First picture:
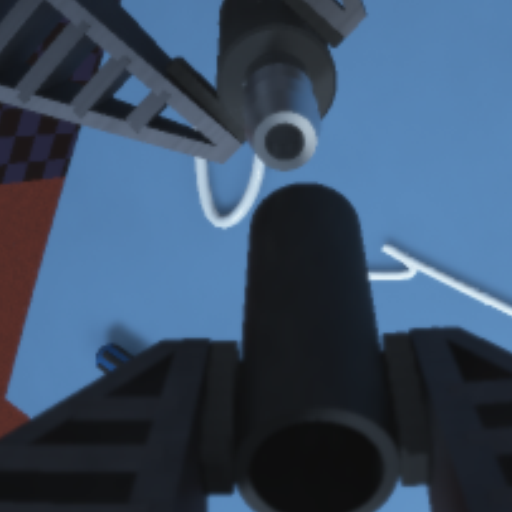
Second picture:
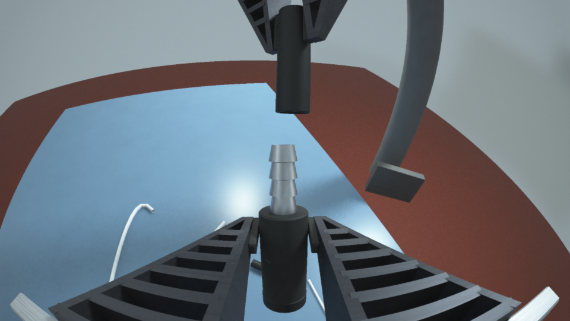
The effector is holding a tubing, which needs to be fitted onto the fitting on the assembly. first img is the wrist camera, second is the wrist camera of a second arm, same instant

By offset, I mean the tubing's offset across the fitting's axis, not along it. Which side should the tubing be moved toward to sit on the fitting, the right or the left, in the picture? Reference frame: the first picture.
left

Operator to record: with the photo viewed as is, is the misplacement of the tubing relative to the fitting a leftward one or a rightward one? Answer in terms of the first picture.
Rightward

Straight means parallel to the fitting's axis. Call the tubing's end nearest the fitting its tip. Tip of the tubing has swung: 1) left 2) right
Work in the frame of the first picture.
2

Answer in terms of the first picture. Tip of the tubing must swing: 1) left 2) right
1

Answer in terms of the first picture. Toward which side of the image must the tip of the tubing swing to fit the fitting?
Left

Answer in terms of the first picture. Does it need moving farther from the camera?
No.
